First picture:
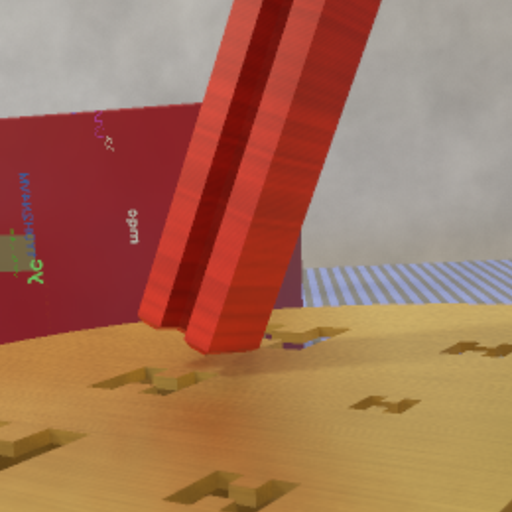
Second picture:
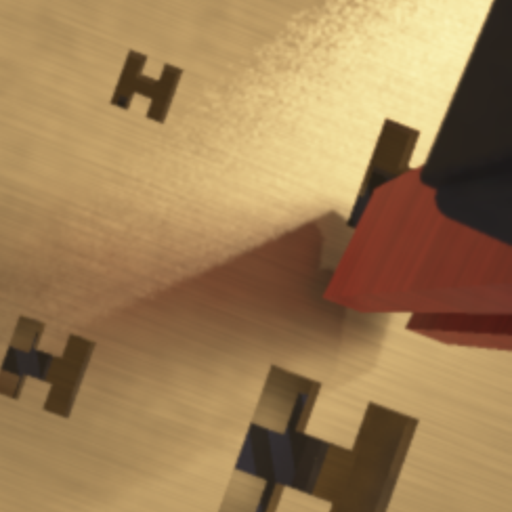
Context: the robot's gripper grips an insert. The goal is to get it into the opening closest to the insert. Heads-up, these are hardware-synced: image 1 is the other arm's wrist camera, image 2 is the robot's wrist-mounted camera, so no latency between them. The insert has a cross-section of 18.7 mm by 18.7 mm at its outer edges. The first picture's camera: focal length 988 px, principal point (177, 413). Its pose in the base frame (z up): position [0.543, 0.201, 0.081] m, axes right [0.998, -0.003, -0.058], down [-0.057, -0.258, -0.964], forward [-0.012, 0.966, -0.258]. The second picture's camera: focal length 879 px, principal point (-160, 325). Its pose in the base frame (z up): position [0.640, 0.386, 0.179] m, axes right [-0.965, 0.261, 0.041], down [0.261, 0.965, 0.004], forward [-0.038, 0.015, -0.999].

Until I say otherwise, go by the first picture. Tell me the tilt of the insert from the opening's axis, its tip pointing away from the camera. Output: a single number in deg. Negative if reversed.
5

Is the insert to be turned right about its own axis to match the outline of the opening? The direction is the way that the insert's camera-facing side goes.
Yes

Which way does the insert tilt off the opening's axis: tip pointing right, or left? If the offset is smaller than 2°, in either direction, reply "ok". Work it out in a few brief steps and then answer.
Tip at (197, 337)
50 mm back along its center line: (277, 94)
If it were straight, that would be at (183, 82)
The difference has a component of 91.6 px right
At about 5.23 px/mm, that's 91.6 / 5.23 = 17.5 mm
Its back end leans asin(17.5 / 50) = 20° that way, so its tip points left
Answer: Left

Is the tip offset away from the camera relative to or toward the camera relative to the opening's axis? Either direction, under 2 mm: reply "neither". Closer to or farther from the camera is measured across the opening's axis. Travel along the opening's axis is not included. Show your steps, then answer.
The first picture: tip at (197, 337), opening at (154, 380)
The second picture: tip at (408, 266), opening at (418, 191)
Let g be the gap along the axis, d the offset away from the first picture's camera, and s the offset to the right in the first picture
s ≈ 9.1 mm
In the first picture it looks 8.2 mm out along the axis: 0.97 g + 0.22 d - 0.01 s = 8.2
In the second picture it looks 11.2 mm across the axis (down is positive): 1.0 d + 0.06 s = 11.2
Solving: g = 6.1 mm, d = 10.7 mm
Answer: Away
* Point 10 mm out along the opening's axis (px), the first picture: (151, 330)
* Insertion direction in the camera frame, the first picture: [0.06, 0.96, 0.26]
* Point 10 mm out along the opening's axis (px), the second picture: (463, 181)
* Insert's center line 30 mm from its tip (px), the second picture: (476, 254)
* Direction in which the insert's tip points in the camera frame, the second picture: [0.32, -0.01, 0.95]
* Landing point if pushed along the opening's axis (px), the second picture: (383, 268)
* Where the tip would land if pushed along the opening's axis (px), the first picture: (198, 366)

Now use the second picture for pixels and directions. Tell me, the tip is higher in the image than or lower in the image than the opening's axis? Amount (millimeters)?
Lower, 11.7 mm
